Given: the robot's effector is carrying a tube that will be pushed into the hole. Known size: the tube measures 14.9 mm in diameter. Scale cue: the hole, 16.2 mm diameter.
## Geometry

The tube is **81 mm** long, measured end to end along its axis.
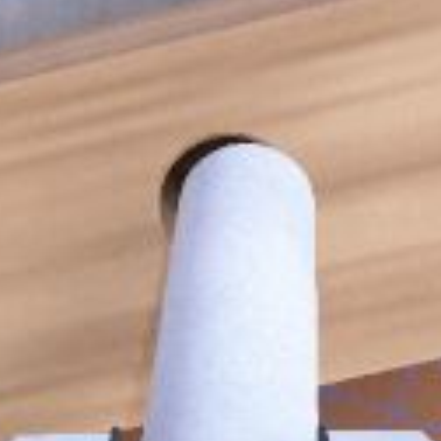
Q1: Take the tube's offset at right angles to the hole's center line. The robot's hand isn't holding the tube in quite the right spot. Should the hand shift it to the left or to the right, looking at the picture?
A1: It should shift it to the left.
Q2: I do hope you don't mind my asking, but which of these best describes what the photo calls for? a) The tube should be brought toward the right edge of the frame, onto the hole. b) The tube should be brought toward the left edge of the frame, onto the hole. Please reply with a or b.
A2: b
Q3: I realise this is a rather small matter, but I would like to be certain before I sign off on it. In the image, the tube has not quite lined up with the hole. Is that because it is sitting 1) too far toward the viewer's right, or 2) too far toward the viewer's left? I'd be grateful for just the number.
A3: 1
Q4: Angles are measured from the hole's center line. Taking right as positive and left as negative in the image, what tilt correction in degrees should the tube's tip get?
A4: -3°
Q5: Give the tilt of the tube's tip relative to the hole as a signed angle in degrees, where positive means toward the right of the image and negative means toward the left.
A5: +3°
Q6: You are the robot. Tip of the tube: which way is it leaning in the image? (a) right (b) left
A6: a
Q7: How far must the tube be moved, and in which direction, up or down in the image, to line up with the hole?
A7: 2.6 mm down
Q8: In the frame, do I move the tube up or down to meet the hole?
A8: down
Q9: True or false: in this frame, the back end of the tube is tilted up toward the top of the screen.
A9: False
